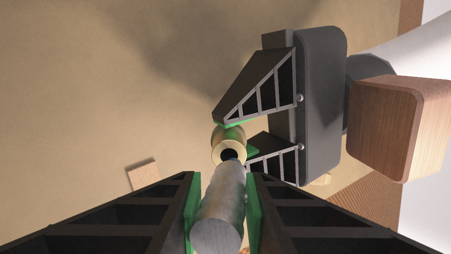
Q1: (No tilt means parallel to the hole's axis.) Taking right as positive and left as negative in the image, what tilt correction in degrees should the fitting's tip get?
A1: -8°

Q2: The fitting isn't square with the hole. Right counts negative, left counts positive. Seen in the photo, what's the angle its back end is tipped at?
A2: 8°

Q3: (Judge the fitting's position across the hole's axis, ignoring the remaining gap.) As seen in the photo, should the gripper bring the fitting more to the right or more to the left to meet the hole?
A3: It should bring it more to the left.

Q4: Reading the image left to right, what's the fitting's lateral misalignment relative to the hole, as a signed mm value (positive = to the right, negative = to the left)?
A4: +2.3 mm

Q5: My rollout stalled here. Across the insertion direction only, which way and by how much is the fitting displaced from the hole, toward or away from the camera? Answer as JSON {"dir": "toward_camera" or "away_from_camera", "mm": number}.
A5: {"dir": "away_from_camera", "mm": 2.9}

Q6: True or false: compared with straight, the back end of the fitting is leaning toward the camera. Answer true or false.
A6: true

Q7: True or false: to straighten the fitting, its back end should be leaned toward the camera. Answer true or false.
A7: false

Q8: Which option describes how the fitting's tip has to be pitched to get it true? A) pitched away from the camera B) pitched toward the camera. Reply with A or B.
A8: B
